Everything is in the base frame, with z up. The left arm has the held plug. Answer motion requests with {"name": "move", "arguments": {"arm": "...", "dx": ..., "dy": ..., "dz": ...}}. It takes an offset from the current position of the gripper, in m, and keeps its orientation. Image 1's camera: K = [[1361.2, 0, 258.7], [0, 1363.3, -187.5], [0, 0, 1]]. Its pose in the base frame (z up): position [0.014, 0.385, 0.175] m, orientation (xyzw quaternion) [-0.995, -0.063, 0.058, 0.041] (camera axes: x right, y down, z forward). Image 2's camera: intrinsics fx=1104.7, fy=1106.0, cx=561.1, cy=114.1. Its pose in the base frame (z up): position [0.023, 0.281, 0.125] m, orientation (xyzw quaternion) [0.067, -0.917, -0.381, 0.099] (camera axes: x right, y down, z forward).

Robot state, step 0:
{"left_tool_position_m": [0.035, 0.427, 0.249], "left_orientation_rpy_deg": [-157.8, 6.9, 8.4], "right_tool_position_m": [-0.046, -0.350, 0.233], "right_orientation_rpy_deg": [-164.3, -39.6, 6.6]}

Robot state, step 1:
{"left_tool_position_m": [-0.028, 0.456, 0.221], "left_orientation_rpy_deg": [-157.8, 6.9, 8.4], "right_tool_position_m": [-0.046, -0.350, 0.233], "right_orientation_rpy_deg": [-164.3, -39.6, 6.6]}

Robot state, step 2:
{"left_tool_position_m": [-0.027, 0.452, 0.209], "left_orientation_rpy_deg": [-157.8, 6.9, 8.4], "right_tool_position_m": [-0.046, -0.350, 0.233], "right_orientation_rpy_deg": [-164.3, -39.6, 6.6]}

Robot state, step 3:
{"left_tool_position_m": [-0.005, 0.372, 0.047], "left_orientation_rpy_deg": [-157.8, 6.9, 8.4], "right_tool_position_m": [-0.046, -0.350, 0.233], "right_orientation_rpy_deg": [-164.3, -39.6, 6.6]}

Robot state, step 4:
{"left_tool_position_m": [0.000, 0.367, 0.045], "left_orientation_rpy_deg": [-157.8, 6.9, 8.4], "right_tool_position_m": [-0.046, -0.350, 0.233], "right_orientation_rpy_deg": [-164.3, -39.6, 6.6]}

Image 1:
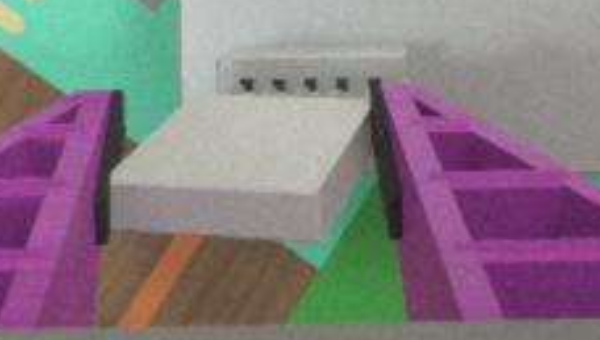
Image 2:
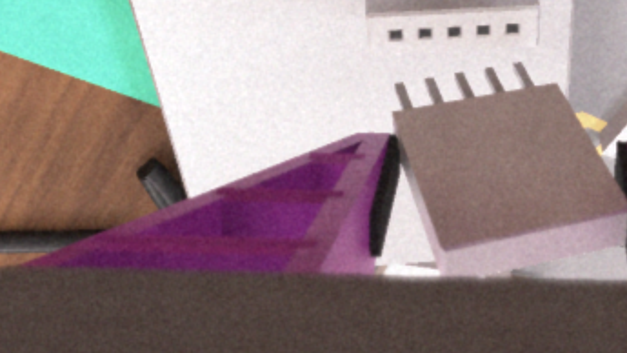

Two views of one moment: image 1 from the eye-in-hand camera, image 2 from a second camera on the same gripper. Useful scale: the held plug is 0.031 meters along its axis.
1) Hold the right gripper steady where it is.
{"name": "move", "arguments": {"arm": "right", "dx": 0.000, "dy": 0.000, "dz": 0.000}}
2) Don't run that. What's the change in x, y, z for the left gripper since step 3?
[0.005, -0.005, -0.002]
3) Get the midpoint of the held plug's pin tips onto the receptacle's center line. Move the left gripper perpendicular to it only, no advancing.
{"name": "move", "arguments": {"arm": "left", "dx": 0.000, "dy": 0.000, "dz": 0.000}}
